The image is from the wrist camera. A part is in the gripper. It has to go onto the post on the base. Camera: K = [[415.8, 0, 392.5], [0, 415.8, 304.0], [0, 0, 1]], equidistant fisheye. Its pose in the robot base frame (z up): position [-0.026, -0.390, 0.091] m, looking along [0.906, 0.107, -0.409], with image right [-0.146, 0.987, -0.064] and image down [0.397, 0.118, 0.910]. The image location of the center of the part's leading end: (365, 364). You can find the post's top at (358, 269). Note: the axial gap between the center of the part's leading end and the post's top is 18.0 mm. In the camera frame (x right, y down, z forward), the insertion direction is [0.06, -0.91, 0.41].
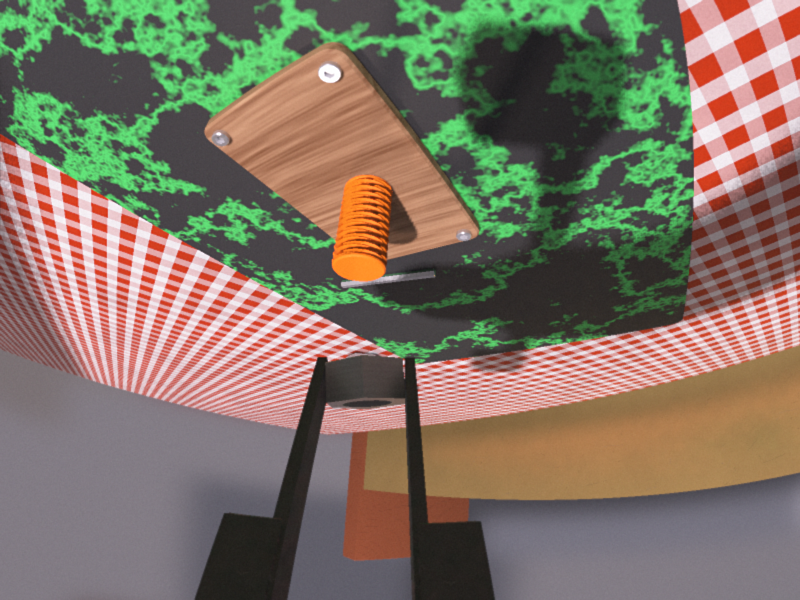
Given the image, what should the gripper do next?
Swing the part's tail end 8° to the left and 2° toward the viewer, pivoting on its leading end. Shift the part 5 mm to the left and 35 mm toward the viewer. Then slide it straight on.

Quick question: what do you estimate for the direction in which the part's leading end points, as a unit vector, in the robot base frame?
[-0.03, -0.14, -0.99]

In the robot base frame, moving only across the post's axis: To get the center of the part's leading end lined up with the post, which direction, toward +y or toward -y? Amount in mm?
6 mm -y

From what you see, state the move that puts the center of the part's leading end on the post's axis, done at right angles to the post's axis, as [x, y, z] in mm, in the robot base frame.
[-34.5, -6.4, 0.0]

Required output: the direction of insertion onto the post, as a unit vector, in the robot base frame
[0.00, 0.00, -1.00]

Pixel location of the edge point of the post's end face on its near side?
(359, 256)

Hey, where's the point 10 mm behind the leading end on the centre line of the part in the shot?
(366, 393)

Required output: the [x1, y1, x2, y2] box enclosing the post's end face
[333, 256, 383, 281]

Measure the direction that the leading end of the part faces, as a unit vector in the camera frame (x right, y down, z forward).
[-0.07, -0.93, 0.36]

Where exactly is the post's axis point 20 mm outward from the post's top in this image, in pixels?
(351, 335)

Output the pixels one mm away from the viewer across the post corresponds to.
1.7

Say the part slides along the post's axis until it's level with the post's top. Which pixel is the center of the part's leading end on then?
(369, 317)

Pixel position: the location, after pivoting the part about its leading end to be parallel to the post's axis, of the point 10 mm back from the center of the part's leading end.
(362, 393)

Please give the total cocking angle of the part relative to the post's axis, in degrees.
8
